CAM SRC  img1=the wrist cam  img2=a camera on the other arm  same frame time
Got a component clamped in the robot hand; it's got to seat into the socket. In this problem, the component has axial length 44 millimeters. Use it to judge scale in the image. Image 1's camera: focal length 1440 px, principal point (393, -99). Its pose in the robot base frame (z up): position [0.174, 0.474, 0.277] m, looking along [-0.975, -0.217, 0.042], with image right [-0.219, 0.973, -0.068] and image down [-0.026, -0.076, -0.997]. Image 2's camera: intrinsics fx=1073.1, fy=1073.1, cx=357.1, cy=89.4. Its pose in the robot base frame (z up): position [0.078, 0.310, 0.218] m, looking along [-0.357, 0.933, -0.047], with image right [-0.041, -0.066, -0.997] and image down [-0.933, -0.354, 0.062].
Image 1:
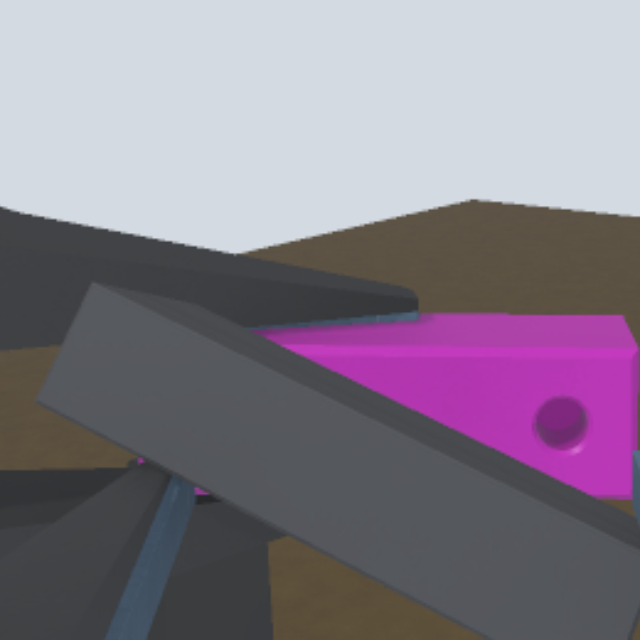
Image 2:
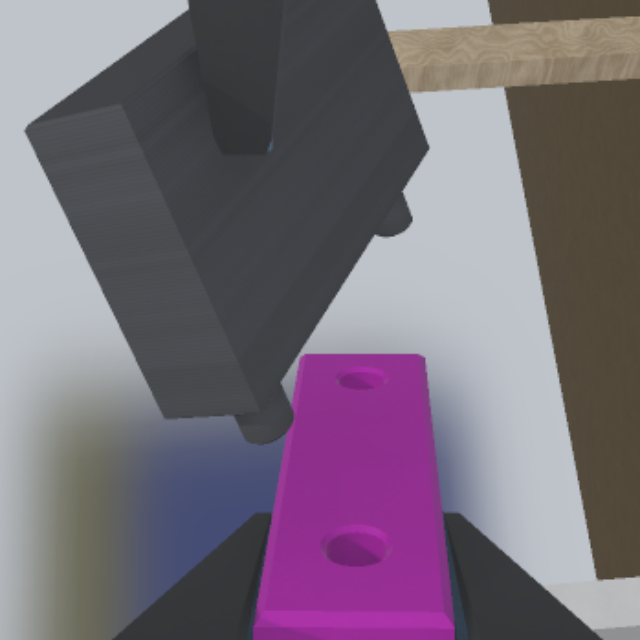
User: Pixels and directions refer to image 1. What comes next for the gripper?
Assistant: Tilt the component's rear end 9° right and 20° to the far side, pivoting on its leading end. Turn it 22° counterclockwise, as seen from its rear end. Move the component 1.2 mm left and 2.5 mm to the far side. Then push it straight in.
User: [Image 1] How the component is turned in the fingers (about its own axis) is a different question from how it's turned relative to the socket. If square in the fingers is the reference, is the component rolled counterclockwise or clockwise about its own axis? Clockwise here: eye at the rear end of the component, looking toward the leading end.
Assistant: clockwise
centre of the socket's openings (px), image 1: (397, 424)
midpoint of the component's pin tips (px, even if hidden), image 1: (405, 460)
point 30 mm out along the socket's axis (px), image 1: (393, 522)
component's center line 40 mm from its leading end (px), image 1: (340, 475)
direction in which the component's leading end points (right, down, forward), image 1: [0.17, 0.32, 0.93]
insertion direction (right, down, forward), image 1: [0.02, -0.01, 1.00]
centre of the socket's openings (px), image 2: (359, 448)
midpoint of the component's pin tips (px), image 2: (340, 315)
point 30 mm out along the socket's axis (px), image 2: (358, 232)
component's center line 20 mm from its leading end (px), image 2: (286, 184)
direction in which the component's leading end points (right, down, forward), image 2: [0.34, 0.89, 0.29]
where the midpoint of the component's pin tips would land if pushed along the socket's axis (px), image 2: (341, 443)
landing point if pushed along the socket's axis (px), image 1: (406, 406)
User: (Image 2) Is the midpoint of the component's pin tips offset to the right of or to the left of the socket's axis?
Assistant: left
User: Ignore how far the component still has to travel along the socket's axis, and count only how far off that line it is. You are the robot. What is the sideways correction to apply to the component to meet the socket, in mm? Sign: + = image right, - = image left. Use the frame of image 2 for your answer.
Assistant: +2.4 mm
